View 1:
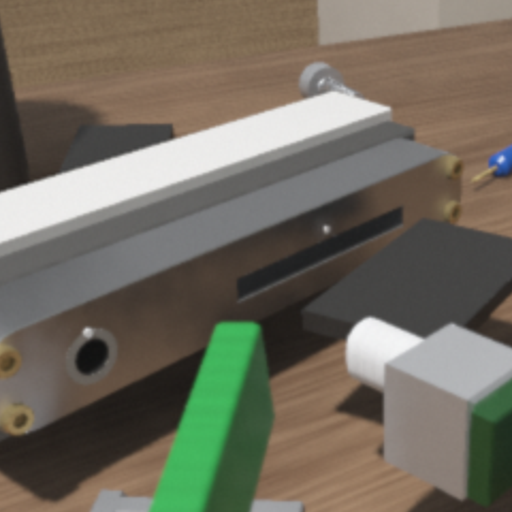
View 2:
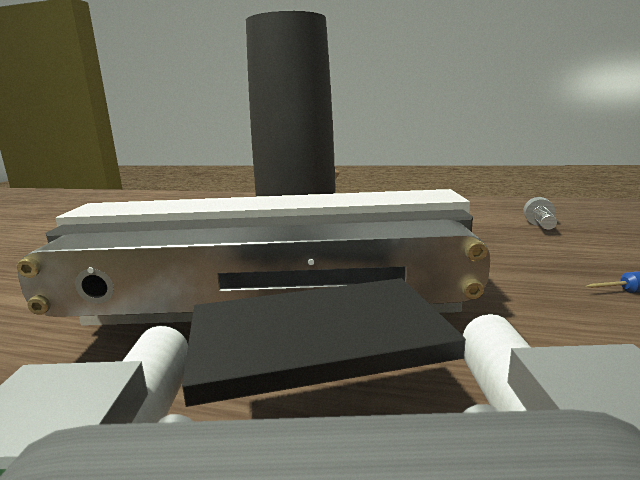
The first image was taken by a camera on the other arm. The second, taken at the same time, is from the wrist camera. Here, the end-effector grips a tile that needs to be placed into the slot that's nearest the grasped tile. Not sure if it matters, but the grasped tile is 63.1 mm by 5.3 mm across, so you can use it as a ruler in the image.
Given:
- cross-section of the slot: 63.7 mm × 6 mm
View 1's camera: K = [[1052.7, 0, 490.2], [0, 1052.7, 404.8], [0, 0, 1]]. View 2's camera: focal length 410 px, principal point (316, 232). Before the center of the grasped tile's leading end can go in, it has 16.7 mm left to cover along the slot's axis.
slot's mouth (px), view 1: (327, 250)
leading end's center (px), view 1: (367, 268)
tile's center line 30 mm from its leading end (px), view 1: (472, 294)
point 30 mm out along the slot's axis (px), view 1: (412, 284)
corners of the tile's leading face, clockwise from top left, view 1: (301, 309), (422, 217), (422, 234), (302, 329)
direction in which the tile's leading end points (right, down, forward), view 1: [-0.91, -0.26, 0.31]
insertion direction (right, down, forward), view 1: [-0.81, -0.36, 0.47]
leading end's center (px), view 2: (303, 298)
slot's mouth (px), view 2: (311, 278)
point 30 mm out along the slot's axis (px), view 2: (310, 323)
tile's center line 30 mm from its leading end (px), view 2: (326, 353)
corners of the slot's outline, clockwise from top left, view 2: (217, 273), (405, 266), (405, 283), (219, 289)
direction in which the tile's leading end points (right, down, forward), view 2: [-0.21, -0.28, 0.94]
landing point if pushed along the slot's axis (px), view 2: (304, 276)
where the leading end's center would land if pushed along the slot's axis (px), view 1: (320, 249)

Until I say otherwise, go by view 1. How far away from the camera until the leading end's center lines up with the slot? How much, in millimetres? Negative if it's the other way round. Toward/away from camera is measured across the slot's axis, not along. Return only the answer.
2.5

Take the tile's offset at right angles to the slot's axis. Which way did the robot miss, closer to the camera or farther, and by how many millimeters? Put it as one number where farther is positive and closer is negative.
-2.5 mm

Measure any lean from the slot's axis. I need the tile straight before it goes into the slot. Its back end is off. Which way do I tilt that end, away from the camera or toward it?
Toward the camera.

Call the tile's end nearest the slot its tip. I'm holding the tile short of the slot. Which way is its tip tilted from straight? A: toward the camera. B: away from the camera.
A

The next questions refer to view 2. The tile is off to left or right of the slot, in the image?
Left

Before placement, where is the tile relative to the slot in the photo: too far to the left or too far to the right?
It's too far to the left.

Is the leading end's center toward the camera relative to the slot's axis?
yes

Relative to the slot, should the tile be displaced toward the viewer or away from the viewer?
Away from the viewer
